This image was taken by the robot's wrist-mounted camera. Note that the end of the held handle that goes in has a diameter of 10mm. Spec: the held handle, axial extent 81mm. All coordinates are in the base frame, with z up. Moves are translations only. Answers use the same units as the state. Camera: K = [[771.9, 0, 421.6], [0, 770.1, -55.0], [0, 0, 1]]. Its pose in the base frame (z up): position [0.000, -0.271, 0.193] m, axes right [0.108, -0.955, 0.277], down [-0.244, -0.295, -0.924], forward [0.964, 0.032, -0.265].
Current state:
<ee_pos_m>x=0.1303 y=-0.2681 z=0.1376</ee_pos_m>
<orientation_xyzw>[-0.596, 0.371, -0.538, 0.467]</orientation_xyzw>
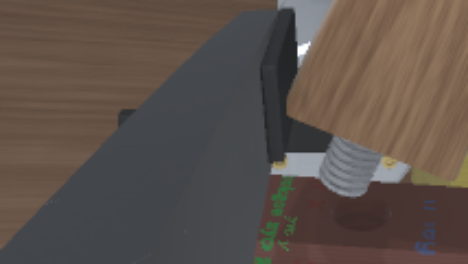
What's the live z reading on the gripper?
0.1376
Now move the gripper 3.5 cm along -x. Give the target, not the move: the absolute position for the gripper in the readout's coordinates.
x=0.0953 y=-0.2681 z=0.1376
